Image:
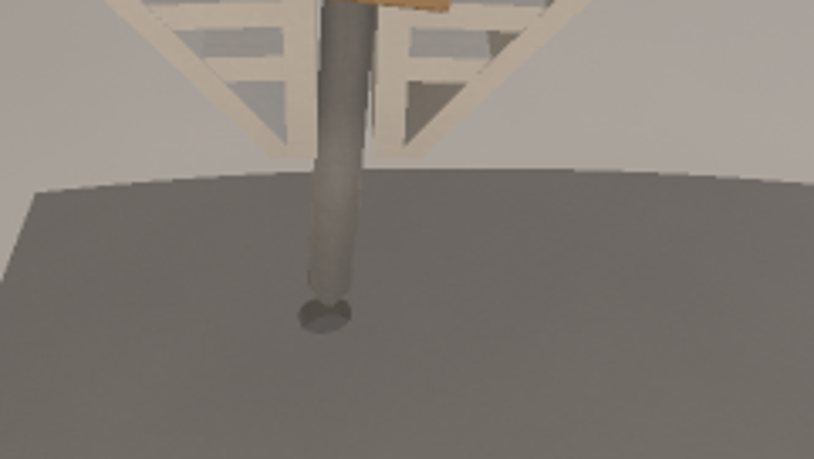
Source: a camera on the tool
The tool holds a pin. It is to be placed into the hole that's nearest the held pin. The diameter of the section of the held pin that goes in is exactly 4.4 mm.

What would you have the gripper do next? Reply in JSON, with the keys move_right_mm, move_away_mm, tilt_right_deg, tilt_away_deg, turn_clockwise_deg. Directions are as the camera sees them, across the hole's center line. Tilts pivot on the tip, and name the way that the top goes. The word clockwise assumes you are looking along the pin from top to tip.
{"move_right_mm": -0.7, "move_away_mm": 0.9, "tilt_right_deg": -11, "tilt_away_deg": 0, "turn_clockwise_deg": 0}
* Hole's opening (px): (324,314)
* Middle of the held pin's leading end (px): (328,301)
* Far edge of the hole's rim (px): (321,296)
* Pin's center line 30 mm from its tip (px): (345,54)
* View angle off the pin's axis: 47.4 degrees
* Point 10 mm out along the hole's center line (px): (310,244)
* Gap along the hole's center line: 3 mm
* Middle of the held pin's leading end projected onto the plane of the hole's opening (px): (332,319)
